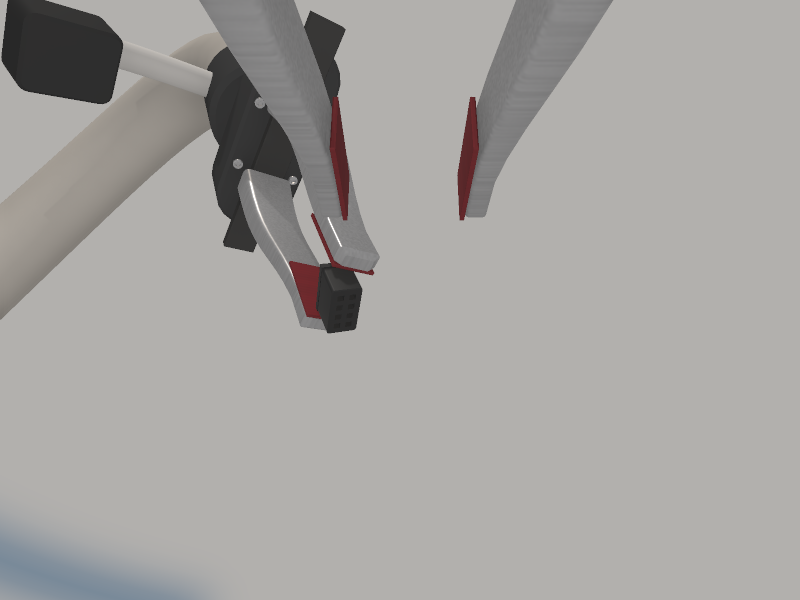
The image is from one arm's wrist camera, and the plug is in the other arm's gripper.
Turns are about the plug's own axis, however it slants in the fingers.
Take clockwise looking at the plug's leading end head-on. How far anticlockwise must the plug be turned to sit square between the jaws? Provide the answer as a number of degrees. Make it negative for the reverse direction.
-19
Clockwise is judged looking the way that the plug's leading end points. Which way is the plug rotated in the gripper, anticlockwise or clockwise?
clockwise
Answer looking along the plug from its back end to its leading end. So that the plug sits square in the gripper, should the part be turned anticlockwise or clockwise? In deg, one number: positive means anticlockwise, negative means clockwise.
19
